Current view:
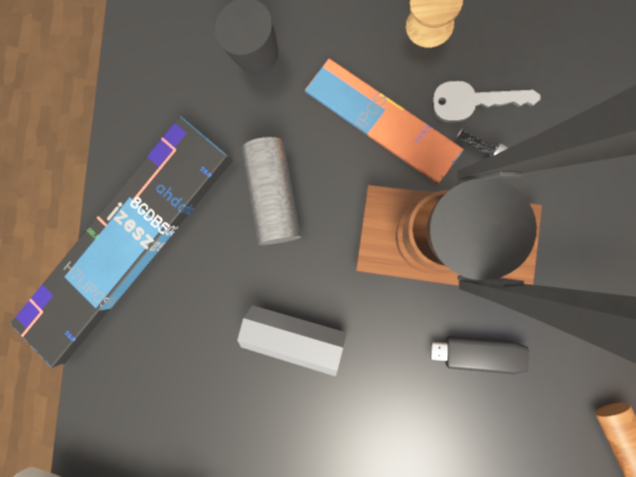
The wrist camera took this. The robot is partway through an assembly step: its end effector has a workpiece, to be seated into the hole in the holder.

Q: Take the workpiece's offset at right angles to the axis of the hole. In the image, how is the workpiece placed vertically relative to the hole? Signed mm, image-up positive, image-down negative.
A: -1.1 mm

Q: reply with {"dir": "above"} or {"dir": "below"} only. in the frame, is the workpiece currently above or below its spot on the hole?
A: {"dir": "below"}

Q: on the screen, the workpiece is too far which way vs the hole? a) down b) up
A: a

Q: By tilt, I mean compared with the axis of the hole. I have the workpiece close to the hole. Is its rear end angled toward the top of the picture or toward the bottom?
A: Bottom

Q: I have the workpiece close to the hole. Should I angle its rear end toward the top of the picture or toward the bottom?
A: Top

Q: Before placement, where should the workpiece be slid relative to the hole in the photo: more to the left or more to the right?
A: It should be slid more to the left.

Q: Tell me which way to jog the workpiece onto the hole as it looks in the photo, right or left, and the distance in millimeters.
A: Left, 1.5 millimeters
